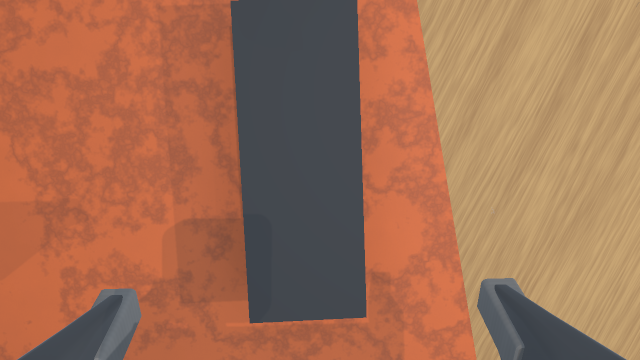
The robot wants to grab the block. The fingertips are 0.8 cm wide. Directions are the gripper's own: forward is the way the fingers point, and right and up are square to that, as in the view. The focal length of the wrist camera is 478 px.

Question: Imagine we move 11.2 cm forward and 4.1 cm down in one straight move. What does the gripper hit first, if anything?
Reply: Nothing

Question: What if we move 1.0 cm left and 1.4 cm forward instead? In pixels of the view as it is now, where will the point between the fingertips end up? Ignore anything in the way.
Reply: (279, 269)

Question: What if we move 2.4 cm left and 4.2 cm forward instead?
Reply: (244, 222)

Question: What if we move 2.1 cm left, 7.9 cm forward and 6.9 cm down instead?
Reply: (269, 302)

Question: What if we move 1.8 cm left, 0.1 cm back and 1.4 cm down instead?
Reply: (252, 339)

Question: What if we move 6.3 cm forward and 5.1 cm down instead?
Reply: (310, 293)

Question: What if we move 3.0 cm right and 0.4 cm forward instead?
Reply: (411, 287)
